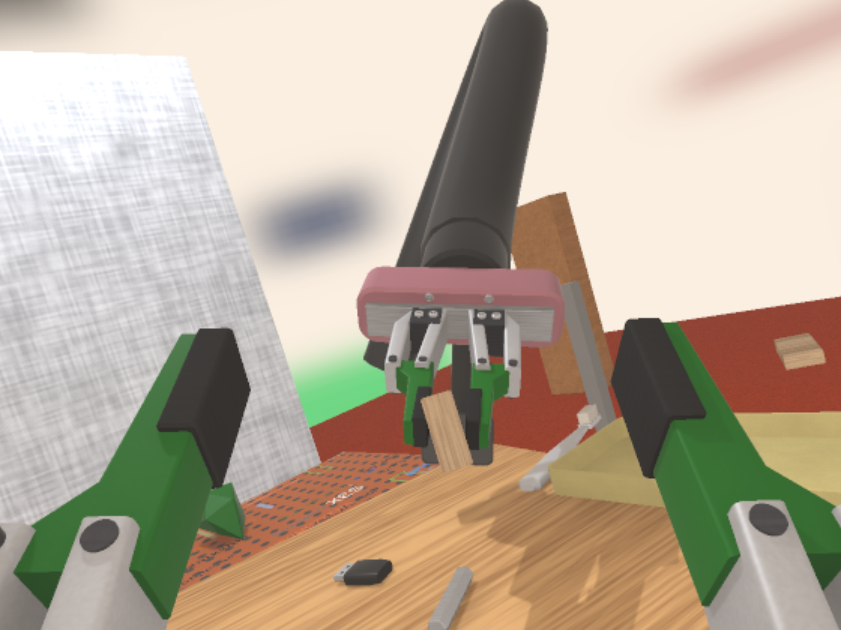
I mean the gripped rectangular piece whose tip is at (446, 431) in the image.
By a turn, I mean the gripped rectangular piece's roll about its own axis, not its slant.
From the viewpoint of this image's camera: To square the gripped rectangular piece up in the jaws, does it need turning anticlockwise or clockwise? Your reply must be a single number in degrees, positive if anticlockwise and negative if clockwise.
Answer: -19
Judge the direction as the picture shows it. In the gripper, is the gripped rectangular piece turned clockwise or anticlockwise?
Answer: anticlockwise
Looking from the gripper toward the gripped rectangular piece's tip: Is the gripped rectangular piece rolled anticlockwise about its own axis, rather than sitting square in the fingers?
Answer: no
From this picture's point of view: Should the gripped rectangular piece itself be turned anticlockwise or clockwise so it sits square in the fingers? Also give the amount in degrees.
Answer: clockwise, 19 deg
